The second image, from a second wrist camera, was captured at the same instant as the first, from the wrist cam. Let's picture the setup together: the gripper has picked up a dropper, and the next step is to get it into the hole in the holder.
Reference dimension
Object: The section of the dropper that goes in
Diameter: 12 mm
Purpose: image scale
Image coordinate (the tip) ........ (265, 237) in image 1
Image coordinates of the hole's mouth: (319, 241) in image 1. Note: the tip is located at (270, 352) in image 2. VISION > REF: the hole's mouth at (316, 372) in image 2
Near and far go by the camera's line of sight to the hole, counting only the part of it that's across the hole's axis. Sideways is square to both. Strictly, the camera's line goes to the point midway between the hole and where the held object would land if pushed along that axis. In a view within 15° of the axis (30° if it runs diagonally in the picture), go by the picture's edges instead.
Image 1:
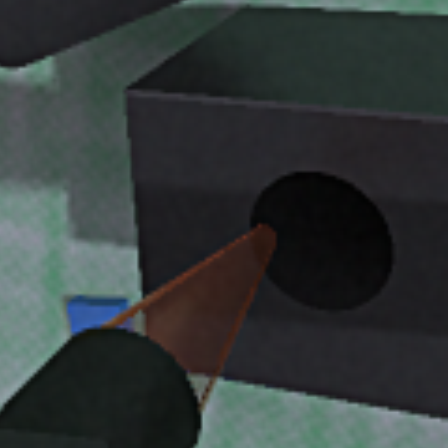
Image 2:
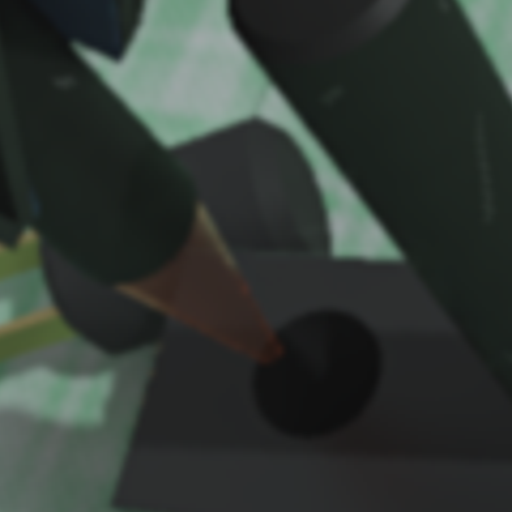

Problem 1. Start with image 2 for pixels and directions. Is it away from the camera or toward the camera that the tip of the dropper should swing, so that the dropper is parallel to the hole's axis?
toward
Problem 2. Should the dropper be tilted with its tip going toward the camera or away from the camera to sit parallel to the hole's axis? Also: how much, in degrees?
2° toward
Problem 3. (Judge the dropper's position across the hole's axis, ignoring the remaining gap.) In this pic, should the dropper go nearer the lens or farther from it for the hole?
Nearer
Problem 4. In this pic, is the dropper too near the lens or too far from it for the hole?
Too far
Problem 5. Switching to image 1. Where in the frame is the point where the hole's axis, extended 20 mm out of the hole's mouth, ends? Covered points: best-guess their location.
(237, 330)
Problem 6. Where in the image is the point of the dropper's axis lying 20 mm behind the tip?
(183, 332)
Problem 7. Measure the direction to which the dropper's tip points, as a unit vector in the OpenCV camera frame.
[0.50, -0.31, 0.81]
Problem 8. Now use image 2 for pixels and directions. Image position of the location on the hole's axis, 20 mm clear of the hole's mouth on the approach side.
(235, 288)
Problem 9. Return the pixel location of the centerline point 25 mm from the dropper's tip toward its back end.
(164, 250)
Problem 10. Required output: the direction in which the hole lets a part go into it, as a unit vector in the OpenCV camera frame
[0.43, 0.47, 0.77]
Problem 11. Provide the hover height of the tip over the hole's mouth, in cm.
0.23
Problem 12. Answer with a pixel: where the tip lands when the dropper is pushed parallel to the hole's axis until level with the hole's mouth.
(278, 361)
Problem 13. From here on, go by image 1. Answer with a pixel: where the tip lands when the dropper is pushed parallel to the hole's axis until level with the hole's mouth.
(274, 228)
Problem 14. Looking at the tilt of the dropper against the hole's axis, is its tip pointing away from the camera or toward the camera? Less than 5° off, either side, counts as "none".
none
